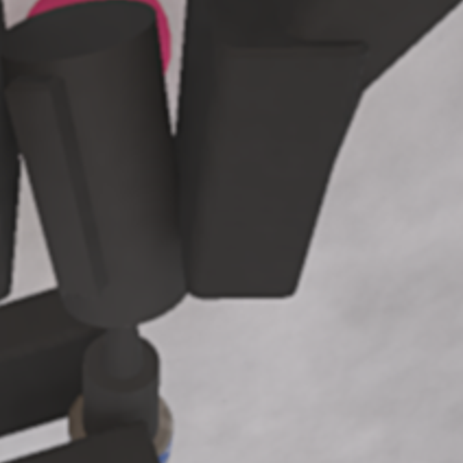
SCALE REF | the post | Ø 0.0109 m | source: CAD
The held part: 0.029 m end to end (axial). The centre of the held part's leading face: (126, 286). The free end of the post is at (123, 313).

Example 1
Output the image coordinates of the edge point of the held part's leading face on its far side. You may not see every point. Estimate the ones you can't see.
(129, 248)
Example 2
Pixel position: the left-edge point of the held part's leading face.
(62, 293)
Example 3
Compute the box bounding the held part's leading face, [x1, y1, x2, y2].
[62, 247, 192, 329]
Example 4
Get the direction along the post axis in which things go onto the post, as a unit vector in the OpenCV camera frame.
[0.02, 0.67, 0.74]
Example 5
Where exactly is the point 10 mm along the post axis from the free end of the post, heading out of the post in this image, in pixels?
(124, 254)
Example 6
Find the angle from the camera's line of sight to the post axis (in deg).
40 degrees
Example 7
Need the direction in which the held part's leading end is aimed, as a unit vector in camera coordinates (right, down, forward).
[0.19, 0.78, 0.59]
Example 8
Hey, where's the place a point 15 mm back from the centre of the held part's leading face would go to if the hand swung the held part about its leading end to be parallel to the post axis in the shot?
(129, 180)
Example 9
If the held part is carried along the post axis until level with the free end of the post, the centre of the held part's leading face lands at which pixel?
(125, 325)
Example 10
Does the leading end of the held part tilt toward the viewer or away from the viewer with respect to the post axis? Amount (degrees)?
Toward, 10 degrees
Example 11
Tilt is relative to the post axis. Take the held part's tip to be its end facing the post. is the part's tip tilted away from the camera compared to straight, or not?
no
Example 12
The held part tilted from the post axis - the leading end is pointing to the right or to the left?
Right
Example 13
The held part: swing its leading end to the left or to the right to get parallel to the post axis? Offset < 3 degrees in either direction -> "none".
Left
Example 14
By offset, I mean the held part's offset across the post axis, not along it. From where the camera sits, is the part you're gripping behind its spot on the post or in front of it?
In front
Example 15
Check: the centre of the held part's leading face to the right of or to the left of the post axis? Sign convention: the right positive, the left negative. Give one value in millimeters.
0.3
